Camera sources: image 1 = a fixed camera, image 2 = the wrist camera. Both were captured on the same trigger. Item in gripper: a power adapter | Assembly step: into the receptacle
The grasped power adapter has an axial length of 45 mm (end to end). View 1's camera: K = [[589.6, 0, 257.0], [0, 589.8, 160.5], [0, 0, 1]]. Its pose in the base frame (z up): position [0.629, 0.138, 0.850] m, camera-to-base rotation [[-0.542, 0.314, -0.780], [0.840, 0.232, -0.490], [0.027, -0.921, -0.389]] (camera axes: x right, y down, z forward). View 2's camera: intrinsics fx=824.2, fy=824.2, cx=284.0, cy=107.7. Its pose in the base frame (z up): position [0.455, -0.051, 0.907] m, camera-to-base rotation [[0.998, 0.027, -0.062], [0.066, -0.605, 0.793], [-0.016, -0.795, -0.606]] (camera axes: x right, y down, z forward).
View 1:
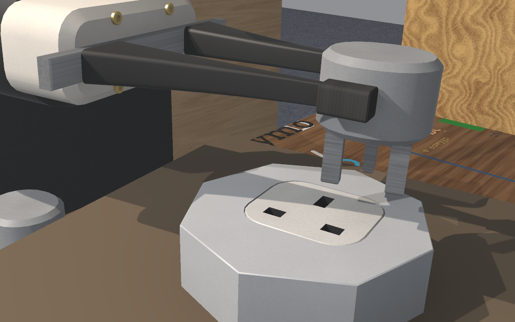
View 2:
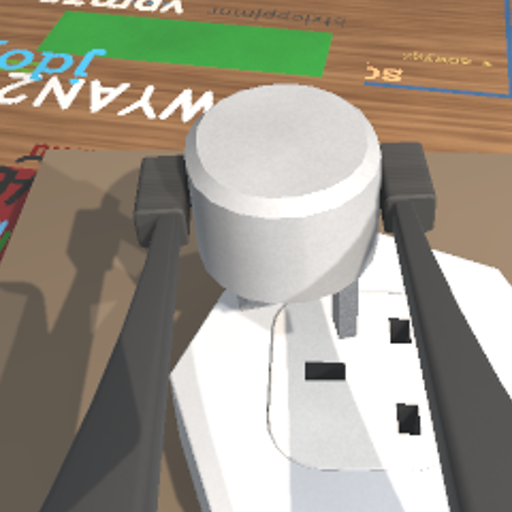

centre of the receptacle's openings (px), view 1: (314, 209)
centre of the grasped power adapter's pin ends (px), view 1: (365, 176)
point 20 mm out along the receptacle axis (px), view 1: (318, 157)
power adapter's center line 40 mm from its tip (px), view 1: (380, 66)
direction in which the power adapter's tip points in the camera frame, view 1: [-0.06, 0.92, 0.38]
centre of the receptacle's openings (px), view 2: (359, 372)
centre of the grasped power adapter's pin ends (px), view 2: (290, 296)
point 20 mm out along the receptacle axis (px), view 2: (363, 312)
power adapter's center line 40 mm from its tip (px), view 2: (282, 156)
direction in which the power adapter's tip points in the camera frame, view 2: [0.04, 0.81, 0.59]
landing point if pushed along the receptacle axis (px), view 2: (290, 325)
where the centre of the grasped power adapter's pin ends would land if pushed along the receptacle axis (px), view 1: (362, 202)
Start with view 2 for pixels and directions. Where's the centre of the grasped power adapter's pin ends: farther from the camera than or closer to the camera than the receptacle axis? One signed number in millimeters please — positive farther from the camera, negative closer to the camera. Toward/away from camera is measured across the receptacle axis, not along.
12
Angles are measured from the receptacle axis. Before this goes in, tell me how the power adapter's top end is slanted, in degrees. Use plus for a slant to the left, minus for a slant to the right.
+1.6°
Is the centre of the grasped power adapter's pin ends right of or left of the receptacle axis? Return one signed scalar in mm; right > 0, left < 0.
-16
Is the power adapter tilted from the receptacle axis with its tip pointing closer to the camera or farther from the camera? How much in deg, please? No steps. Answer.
closer, 1.1°
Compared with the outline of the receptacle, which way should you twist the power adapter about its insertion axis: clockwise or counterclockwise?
Twist it clockwise.
